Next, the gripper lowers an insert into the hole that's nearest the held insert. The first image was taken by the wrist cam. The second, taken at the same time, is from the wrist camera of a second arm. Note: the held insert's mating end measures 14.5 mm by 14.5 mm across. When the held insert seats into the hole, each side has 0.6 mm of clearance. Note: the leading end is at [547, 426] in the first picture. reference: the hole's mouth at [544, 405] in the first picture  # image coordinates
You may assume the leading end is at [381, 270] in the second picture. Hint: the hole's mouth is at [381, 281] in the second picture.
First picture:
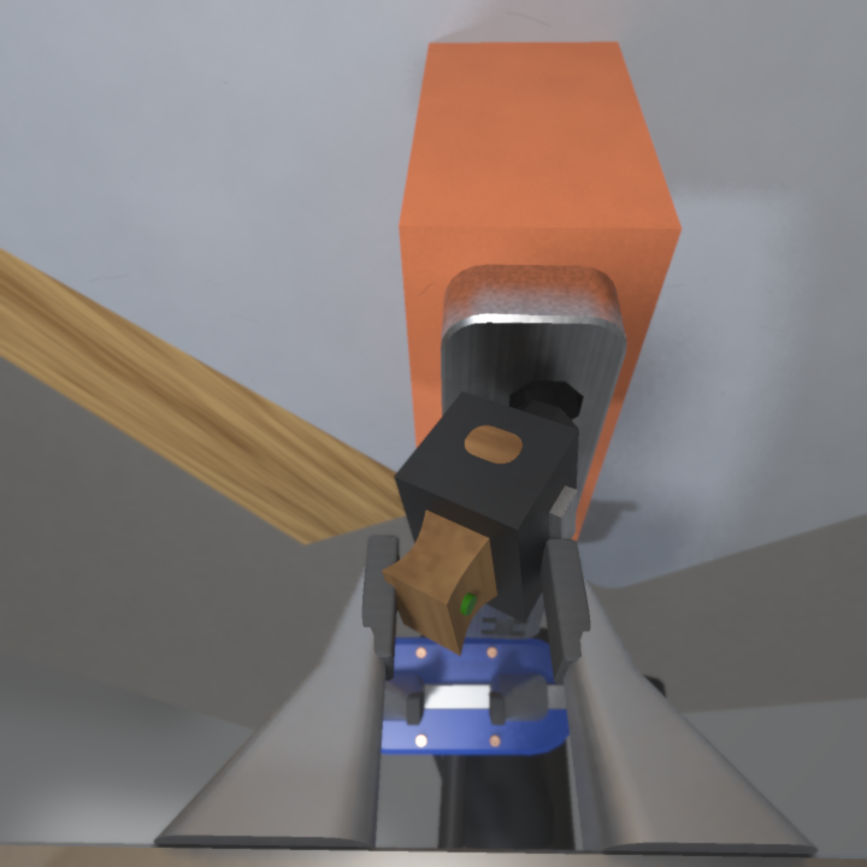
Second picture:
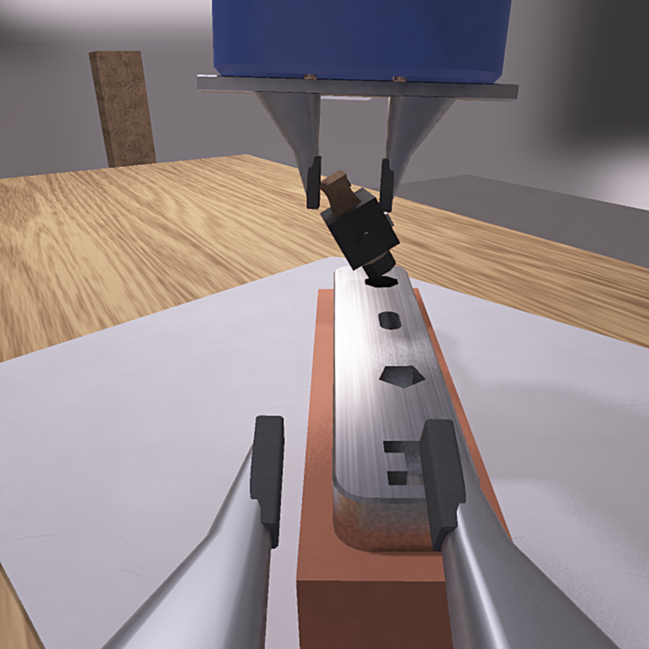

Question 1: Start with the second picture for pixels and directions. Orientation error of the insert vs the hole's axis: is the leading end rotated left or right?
Right

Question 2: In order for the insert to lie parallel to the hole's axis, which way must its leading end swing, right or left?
Left

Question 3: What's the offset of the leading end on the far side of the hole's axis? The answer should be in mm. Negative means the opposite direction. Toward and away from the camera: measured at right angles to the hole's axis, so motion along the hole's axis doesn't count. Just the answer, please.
0
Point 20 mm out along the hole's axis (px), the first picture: [550, 482]
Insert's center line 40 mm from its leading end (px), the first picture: [447, 577]
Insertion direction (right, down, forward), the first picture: [0.06, -0.78, 0.62]
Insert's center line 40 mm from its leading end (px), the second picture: [339, 195]
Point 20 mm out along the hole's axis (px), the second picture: [382, 240]
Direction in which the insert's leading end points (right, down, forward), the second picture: [0.50, 0.79, 0.35]
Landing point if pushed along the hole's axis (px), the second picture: [381, 281]
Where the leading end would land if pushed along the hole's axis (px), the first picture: [545, 405]
